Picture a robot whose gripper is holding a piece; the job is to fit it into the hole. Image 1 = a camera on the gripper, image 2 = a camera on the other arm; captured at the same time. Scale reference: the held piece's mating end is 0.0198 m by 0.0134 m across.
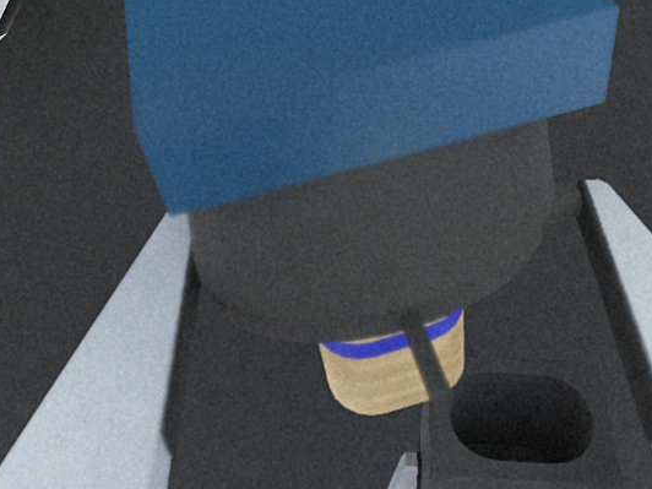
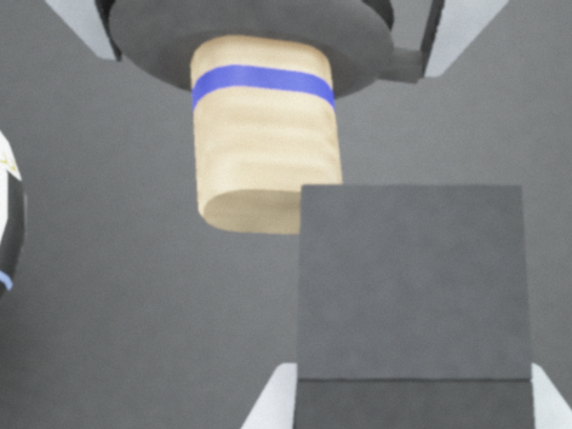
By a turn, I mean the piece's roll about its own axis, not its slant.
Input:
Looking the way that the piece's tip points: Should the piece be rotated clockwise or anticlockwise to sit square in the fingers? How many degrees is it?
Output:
Clockwise, 13.3°

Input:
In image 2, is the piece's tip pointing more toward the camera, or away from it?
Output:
Toward

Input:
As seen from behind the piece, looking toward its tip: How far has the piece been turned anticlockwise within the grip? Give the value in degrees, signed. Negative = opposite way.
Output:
13.3
